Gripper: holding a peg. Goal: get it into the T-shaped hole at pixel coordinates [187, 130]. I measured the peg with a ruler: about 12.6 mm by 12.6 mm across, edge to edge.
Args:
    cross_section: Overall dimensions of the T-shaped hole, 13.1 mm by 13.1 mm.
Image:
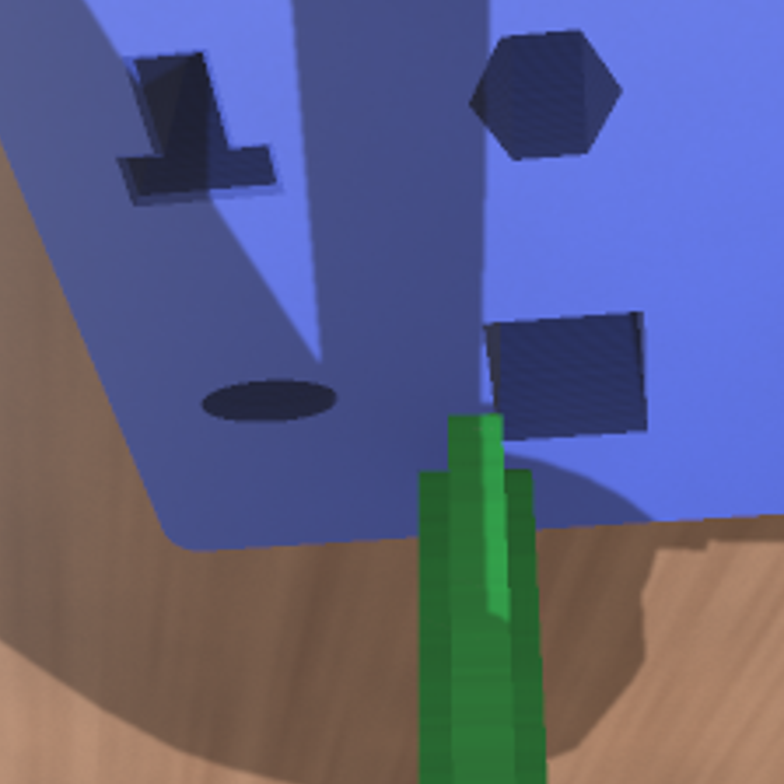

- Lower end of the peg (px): (475, 450)
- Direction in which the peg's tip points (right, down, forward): [-0.03, -0.86, 0.51]
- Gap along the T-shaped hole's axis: 0.9 mm
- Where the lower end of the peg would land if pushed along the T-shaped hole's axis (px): (475, 444)

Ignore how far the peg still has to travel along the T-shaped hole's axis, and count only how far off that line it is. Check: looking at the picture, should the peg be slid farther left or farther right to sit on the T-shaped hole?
Farther left

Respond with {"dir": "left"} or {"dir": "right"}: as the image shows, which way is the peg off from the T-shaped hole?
{"dir": "right"}

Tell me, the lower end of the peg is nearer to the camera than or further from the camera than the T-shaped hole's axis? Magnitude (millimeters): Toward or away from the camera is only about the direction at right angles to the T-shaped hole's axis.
32.7 mm further

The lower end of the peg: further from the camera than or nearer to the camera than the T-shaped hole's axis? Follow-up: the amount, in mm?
32.7 mm further

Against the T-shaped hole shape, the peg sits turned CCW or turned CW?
CW

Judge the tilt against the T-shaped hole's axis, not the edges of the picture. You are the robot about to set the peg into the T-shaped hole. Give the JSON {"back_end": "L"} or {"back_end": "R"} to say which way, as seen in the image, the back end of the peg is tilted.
{"back_end": "R"}

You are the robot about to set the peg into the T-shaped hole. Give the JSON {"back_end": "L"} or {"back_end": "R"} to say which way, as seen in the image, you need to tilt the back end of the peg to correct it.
{"back_end": "L"}

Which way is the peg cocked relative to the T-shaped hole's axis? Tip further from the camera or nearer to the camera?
Nearer

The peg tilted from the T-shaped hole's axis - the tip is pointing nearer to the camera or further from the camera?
Nearer
